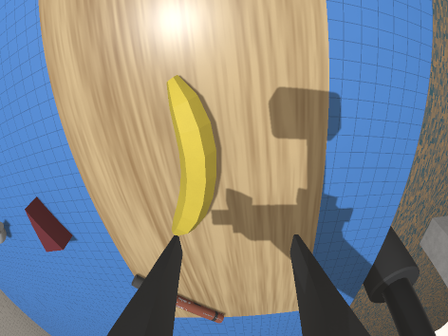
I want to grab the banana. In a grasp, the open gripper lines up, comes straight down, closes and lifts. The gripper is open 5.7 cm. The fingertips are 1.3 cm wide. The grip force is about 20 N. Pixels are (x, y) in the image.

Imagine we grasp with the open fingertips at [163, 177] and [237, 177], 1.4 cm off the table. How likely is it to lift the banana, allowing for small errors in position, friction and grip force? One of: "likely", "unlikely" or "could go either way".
could go either way
